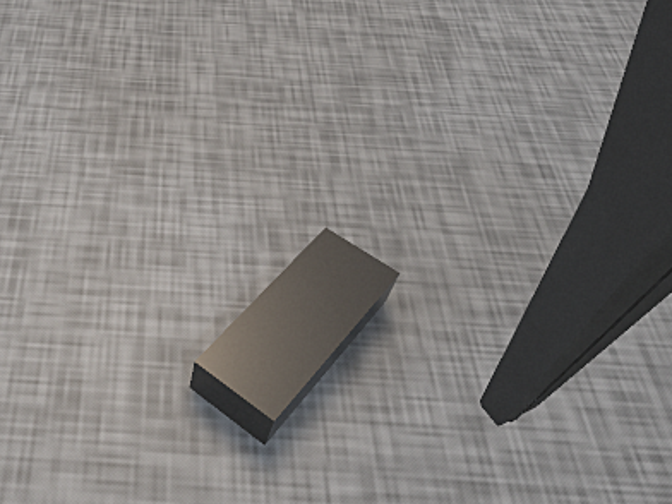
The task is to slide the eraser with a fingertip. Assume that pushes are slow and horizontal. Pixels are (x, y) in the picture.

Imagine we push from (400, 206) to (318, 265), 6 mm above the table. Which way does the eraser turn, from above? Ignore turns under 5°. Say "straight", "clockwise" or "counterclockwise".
counterclockwise

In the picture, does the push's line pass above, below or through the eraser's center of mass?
Above it

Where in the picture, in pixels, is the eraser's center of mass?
(297, 329)
